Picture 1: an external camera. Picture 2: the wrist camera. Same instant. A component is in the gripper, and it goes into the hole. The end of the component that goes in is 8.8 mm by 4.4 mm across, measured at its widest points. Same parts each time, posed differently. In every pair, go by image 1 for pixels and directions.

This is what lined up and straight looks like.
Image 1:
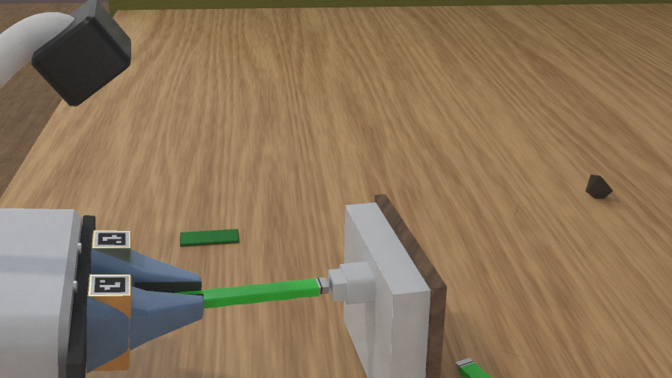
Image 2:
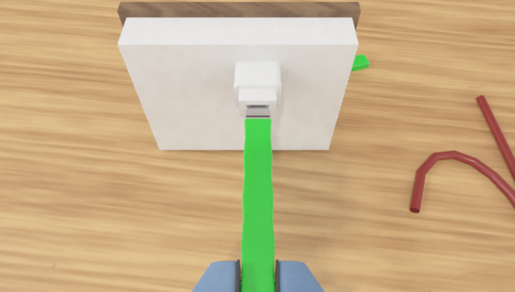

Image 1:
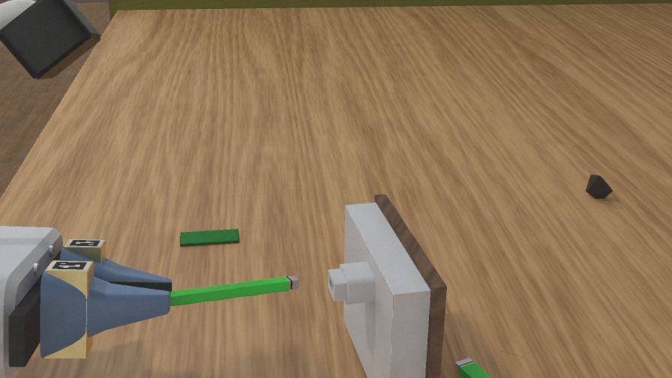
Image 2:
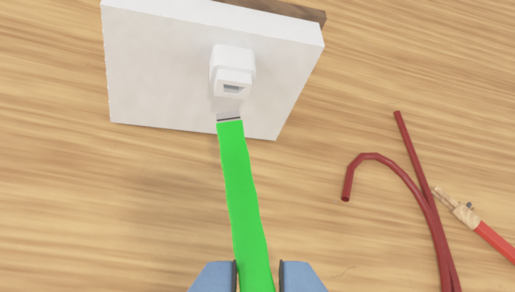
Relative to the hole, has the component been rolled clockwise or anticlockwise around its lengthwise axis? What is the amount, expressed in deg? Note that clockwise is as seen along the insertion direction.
Anticlockwise, 16°

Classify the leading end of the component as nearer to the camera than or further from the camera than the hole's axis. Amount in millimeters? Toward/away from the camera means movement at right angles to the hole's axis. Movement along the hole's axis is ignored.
Further, 1 mm
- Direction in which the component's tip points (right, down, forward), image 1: [0.95, -0.09, 0.31]

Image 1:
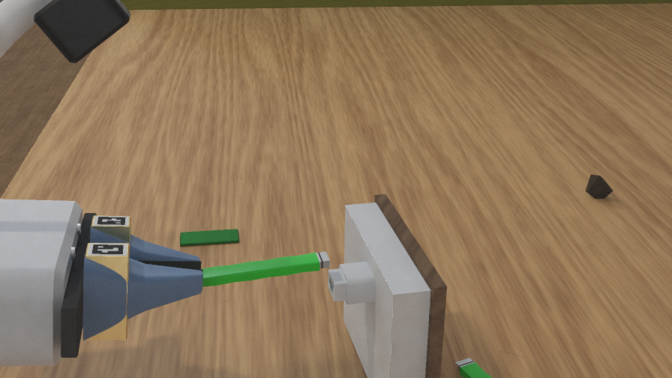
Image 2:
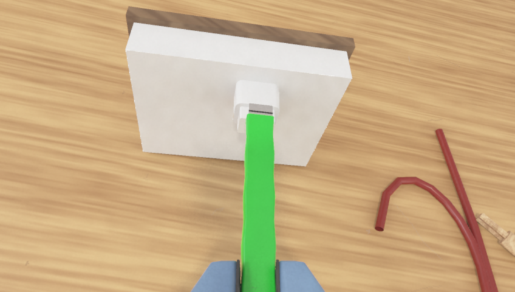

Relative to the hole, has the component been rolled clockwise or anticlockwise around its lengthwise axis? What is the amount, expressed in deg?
0°

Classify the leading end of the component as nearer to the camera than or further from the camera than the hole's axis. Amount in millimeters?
Nearer, 6 mm
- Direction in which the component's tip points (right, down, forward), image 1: [0.98, -0.13, 0.18]

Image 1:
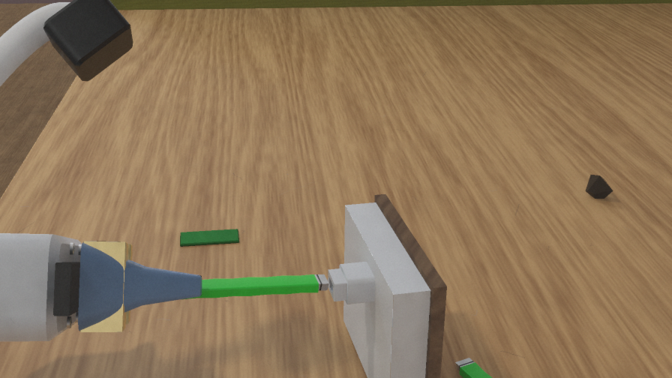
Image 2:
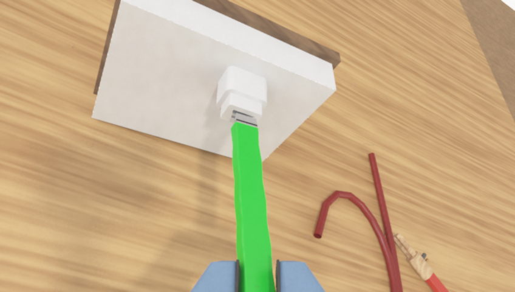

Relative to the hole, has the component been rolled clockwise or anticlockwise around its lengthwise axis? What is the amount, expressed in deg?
0°

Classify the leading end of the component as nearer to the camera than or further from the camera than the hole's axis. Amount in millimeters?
Nearer, 1 mm
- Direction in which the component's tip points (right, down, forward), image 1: [0.96, -0.02, 0.28]

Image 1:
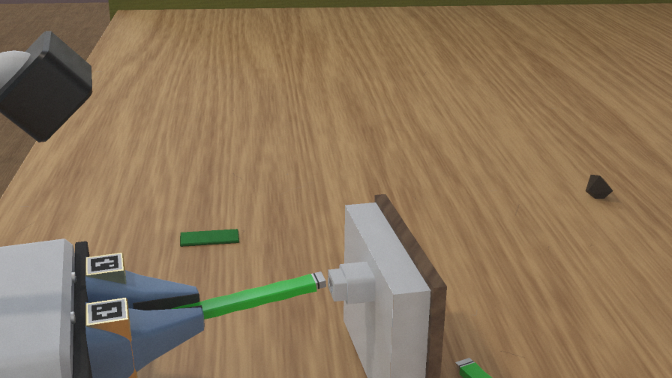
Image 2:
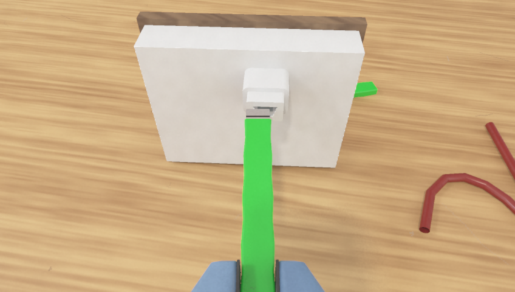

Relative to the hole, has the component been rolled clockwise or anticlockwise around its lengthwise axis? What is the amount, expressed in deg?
0°

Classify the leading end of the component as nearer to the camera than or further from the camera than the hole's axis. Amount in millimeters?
Further, 1 mm
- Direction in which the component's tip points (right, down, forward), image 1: [0.96, -0.22, 0.19]
